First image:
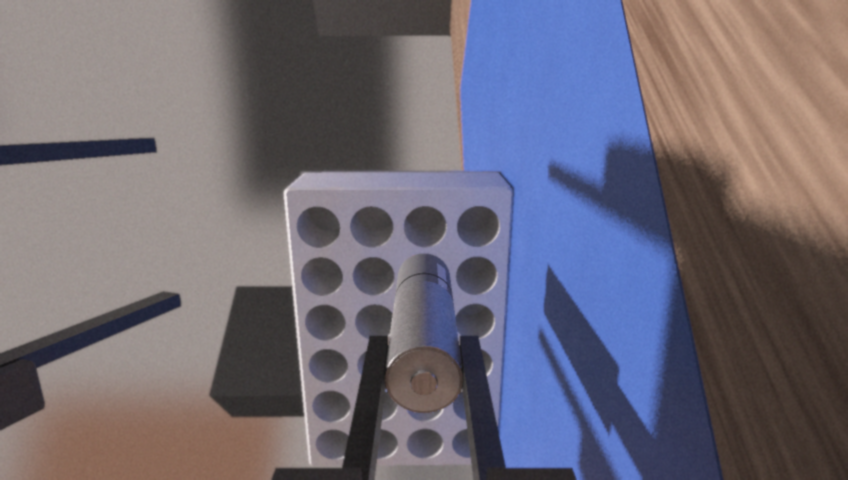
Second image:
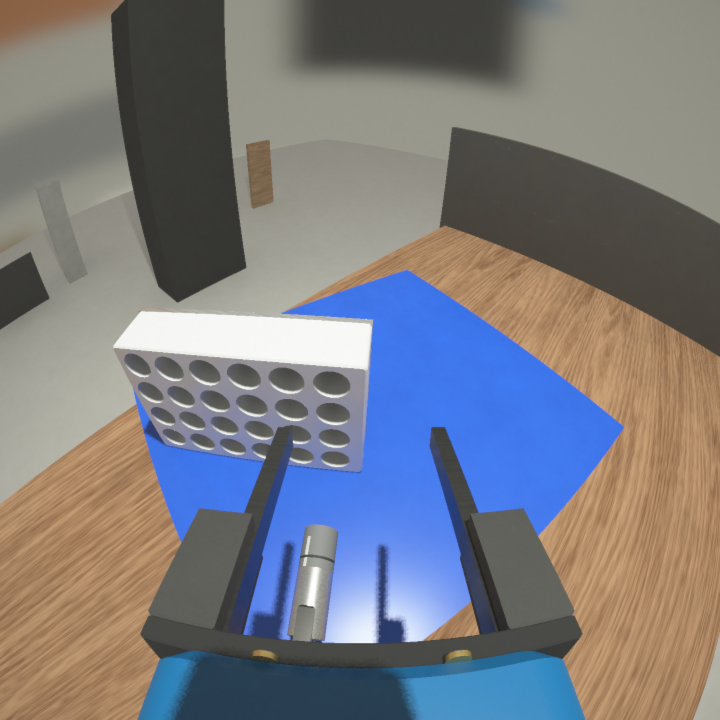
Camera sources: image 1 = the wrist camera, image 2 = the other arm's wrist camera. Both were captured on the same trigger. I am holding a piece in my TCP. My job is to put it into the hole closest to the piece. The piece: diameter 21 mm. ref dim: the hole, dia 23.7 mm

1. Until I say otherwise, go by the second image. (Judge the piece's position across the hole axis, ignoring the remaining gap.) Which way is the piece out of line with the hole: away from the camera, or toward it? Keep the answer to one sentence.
It is out of line toward the camera.
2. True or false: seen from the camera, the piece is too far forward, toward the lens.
True
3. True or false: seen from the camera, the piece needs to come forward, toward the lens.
False
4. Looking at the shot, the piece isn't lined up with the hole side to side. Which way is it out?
Right
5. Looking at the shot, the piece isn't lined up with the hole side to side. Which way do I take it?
Left
